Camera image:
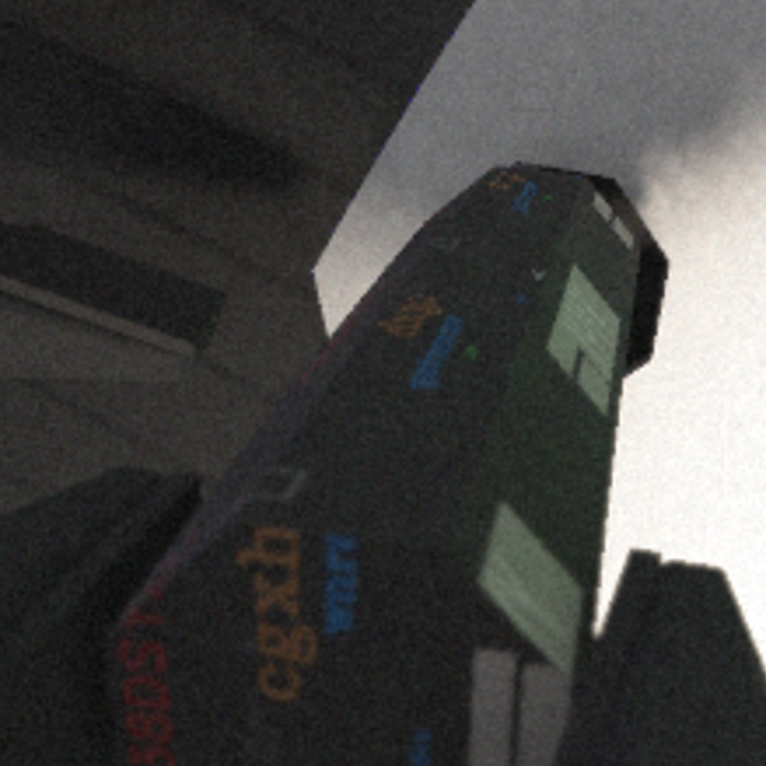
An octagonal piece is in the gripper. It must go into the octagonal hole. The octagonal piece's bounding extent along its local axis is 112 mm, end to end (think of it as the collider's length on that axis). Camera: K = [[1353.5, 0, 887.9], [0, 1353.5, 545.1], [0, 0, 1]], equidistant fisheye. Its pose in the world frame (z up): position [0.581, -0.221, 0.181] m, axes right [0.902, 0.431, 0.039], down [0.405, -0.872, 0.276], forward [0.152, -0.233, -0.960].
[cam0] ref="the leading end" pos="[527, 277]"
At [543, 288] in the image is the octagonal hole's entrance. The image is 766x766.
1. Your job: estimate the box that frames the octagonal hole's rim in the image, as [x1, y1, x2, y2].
[424, 163, 667, 412]
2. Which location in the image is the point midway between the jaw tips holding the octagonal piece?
[406, 612]
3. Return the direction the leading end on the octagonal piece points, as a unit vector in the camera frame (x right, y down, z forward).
[-0.14, -0.43, 0.89]
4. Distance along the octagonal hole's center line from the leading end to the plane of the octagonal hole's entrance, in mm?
Can't tell exactly from nearly end-on: probably 0 to 16 mm. A look from the side would settle it.
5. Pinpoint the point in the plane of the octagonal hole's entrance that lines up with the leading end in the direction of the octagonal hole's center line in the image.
[537, 273]
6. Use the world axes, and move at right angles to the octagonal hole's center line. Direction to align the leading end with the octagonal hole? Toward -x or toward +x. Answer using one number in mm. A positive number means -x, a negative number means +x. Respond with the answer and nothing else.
-1.6
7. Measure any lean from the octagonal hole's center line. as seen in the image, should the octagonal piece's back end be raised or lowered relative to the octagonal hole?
it should be raised.
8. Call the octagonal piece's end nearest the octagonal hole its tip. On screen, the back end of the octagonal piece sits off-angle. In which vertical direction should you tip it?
Up
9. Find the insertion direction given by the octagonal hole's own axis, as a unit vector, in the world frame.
[0.00, 0.00, -1.00]
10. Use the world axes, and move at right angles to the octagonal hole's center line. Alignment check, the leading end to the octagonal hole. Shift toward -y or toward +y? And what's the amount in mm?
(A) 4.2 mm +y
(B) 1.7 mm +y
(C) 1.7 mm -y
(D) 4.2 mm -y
C
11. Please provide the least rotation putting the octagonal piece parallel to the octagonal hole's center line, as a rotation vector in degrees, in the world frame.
[-6, -10, 0]
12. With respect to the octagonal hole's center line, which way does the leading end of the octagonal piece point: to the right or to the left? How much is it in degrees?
left, 6°
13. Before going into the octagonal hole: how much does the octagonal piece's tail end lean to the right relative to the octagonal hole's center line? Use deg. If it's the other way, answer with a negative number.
6
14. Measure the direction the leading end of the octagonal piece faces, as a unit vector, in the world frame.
[-0.17, 0.11, -0.98]
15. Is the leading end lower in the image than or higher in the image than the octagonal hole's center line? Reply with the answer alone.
higher
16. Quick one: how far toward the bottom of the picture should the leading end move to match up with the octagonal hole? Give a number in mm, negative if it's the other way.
2.2
